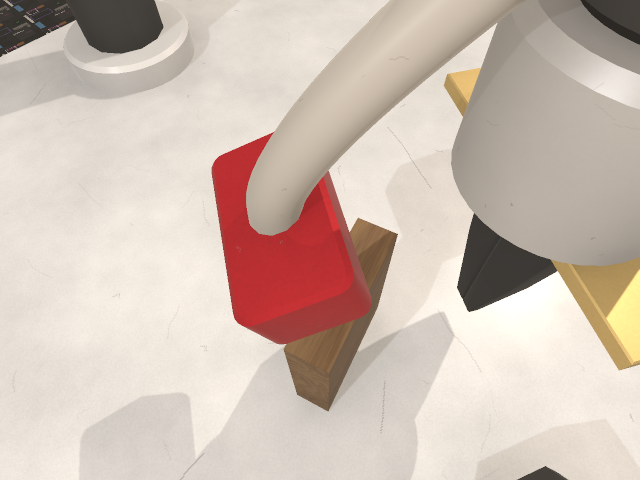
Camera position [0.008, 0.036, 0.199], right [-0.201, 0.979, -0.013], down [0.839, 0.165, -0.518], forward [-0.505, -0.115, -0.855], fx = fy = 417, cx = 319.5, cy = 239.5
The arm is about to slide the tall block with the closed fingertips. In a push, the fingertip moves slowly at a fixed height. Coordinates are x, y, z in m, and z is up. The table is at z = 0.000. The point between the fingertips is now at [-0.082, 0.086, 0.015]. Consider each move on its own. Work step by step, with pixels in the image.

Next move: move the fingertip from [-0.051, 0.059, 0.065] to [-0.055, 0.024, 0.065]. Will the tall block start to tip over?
Center of mass: [341, 323]
Path: [426, 309] to [328, 280]
The push is 0.065 m up, and the edge of the base is 0.009 m past the center of mass.
Tipping takes table friction over about 0.1, and most tables have more.
Answer: Yes

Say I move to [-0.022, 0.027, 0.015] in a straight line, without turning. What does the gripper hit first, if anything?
Path of the gripper's tip: [466, 298] to [317, 404]
Height above the table: 0.015 m to 0.015 m
After 0.045 m, a finger hits the tall block at [383, 263].
Answer: The tall block
